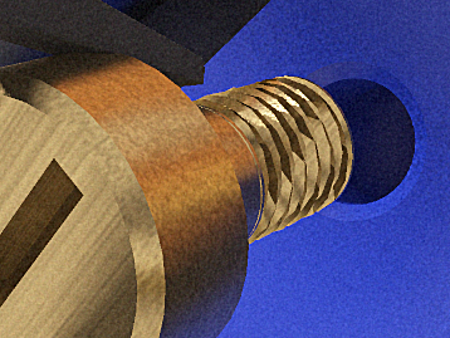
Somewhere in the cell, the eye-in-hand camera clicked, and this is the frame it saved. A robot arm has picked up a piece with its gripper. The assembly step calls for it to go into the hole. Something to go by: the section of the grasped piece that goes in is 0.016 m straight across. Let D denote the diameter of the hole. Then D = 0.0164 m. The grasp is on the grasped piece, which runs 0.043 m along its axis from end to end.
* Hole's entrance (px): (349, 141)
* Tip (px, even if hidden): (298, 143)
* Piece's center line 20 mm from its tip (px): (184, 186)
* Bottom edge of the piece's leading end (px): (305, 205)
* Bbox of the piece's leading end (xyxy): [246, 78, 353, 205]
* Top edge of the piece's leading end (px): (291, 78)
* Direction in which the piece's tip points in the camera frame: [0.50, -0.32, 0.81]
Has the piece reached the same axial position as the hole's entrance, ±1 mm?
No
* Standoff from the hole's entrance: 23 mm
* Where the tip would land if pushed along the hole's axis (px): (354, 145)
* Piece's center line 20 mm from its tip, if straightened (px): (234, 141)
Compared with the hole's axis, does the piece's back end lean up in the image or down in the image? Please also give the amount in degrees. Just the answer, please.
14° down
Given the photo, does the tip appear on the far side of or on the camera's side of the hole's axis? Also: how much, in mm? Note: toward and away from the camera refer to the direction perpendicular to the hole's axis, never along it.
1 mm to the camera's side
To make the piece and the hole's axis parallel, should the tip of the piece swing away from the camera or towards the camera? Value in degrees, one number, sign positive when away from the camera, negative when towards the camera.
17
